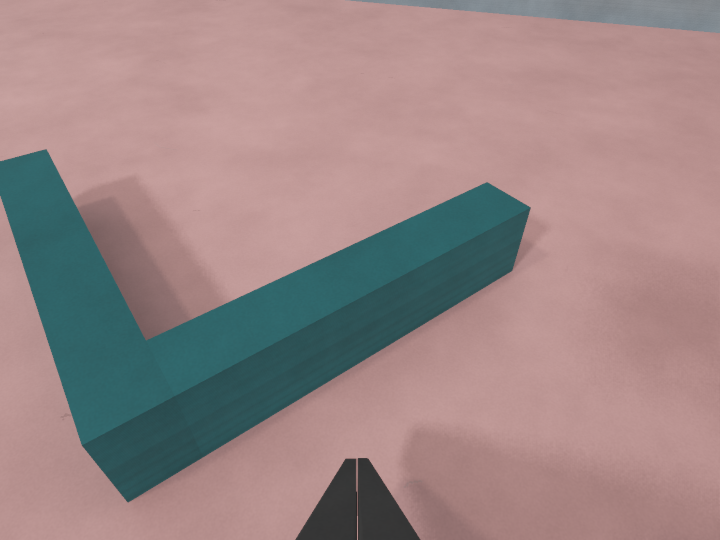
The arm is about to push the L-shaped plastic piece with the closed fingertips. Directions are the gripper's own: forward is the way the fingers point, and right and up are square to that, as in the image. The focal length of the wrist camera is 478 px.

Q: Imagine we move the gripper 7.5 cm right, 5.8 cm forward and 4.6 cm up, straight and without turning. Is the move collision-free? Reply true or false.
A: true

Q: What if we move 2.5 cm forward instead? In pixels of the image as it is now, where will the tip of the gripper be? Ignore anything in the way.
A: (356, 427)

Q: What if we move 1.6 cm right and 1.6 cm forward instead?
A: (414, 442)
